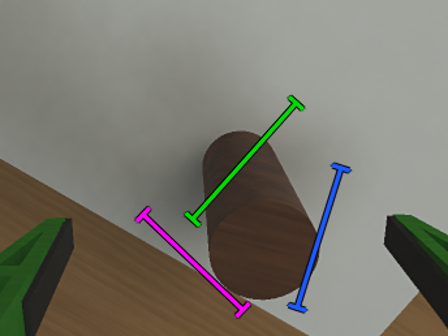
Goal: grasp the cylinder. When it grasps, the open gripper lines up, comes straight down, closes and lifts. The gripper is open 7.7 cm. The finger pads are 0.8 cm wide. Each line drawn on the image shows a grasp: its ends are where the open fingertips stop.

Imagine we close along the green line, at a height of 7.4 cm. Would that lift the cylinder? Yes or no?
No
